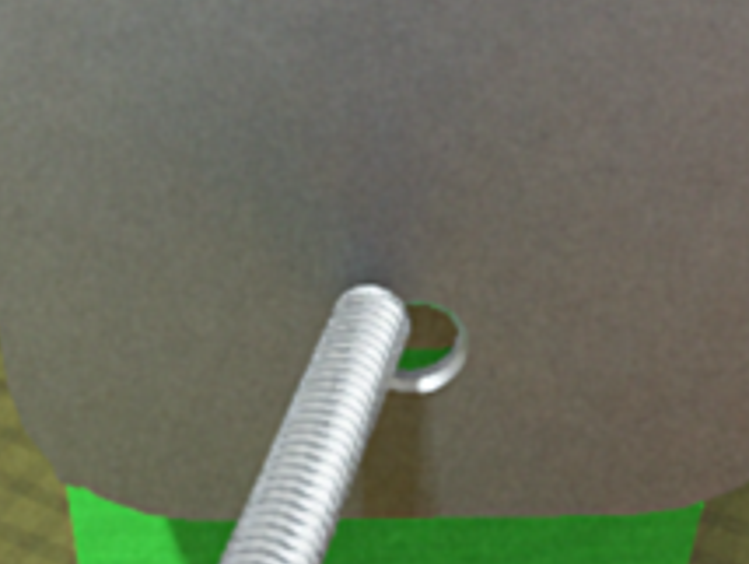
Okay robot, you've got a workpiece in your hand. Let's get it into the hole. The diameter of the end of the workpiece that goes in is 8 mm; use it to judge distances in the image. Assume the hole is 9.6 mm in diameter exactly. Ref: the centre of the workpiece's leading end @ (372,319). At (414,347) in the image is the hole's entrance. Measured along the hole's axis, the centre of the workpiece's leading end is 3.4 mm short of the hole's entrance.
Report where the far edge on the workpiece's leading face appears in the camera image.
(375,351)

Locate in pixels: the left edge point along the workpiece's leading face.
(335,318)

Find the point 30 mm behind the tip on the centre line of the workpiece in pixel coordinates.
(294,508)

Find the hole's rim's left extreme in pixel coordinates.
(369,353)

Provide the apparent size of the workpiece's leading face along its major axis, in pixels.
76 px

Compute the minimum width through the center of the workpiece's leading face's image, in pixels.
63 px

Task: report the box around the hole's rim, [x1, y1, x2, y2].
[369, 308, 460, 384]

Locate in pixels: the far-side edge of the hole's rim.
(418,384)

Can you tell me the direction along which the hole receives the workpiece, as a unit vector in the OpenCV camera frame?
[-0.01, -0.72, 0.69]

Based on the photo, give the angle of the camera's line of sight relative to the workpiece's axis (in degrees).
35.3°

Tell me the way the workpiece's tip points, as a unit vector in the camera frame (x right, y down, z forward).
[0.27, -0.70, 0.67]

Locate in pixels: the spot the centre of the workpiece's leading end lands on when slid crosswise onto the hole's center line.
(417,367)

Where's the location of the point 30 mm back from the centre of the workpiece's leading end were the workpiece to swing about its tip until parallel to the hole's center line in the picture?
(389,517)

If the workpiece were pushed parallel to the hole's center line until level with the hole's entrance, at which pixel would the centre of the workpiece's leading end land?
(370,300)

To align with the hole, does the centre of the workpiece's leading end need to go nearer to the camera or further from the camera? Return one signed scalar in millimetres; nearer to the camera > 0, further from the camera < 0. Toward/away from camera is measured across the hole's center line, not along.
-6.4

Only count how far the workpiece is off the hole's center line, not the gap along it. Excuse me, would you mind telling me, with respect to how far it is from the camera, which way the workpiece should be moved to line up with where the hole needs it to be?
Farther from the camera

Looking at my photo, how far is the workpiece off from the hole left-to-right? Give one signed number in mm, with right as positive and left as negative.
-4.0 mm

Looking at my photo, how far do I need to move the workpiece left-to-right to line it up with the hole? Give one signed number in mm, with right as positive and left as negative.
+4.0 mm

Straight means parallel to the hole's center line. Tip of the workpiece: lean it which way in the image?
Left

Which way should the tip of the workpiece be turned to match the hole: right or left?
Left
